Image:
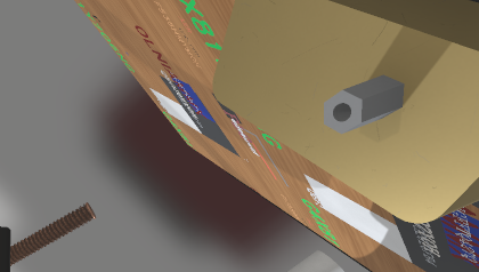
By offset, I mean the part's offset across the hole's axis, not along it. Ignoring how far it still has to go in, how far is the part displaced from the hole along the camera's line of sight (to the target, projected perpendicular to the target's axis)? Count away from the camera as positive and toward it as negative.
-11 mm
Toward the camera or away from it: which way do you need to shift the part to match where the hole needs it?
Away
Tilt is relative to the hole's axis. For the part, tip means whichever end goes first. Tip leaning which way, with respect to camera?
Toward the camera.
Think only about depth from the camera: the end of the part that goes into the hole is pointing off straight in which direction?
Toward the camera
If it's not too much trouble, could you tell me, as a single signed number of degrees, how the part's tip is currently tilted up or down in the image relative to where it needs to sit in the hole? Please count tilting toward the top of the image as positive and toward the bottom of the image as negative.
+9°
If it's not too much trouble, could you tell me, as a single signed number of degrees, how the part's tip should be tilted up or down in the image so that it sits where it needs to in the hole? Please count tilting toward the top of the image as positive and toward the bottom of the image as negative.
-9°
